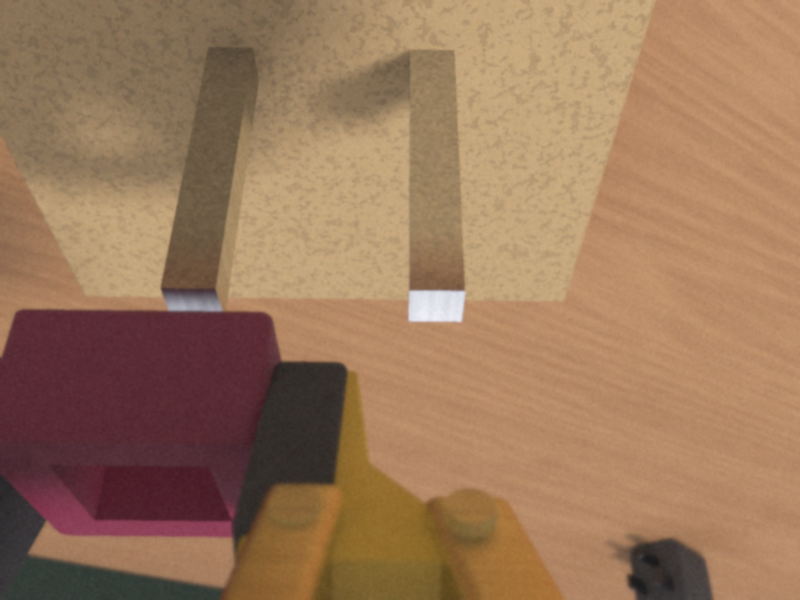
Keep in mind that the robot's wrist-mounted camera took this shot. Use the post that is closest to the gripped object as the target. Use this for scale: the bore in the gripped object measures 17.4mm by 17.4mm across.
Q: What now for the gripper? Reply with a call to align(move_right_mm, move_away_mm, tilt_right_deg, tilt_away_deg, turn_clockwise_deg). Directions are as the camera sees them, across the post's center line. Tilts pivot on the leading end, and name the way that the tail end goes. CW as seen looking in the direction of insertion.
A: align(1.5, -0.8, 0, 0, 0)
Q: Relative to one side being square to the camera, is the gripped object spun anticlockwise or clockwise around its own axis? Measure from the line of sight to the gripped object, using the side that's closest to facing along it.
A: Anticlockwise
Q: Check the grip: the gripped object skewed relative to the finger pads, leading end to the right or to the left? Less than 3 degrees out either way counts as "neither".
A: neither
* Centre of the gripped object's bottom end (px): (169, 372)
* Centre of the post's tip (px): (193, 303)
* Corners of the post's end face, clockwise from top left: (160, 288), (215, 288), (224, 318), (171, 318)
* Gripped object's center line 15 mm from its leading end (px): (149, 483)
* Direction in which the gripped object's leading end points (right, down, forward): [0.01, -0.83, 0.56]
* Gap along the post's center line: 10.3 mm
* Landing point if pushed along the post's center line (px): (181, 305)
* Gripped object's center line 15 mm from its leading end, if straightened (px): (149, 483)
